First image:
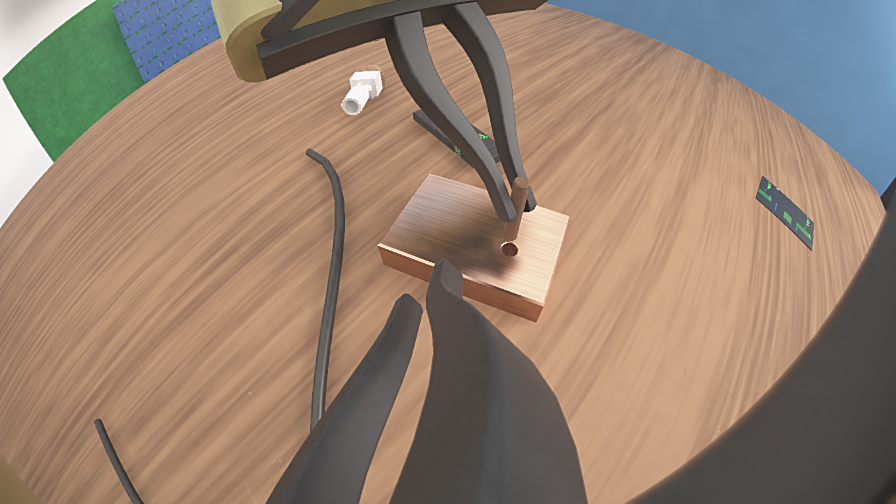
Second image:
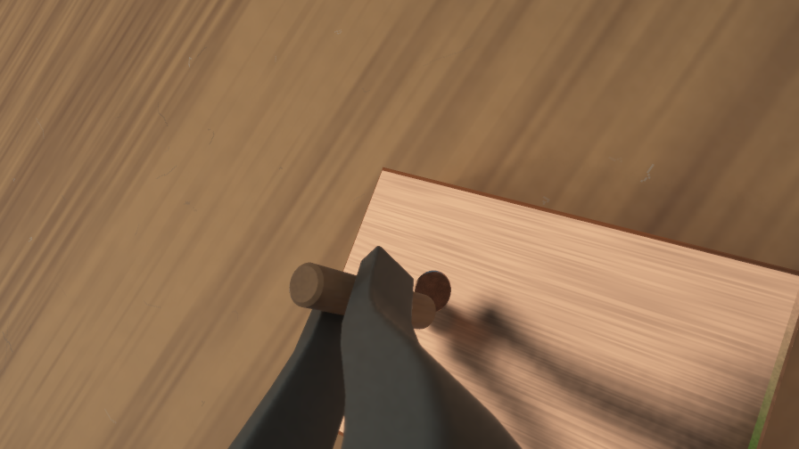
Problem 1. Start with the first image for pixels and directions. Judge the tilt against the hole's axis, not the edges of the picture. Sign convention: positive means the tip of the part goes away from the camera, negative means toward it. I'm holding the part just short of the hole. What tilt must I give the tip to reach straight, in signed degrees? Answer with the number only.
2
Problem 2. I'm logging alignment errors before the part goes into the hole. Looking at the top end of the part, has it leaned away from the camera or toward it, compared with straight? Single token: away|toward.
away
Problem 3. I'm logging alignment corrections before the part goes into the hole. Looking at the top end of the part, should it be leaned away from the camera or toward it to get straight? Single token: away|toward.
toward
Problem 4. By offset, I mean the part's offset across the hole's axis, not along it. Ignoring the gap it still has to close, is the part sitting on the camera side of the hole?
No
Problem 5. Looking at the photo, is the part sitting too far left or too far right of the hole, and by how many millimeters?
Too far left, 1 mm
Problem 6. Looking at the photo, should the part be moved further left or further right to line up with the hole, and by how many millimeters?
Further right, 1 mm
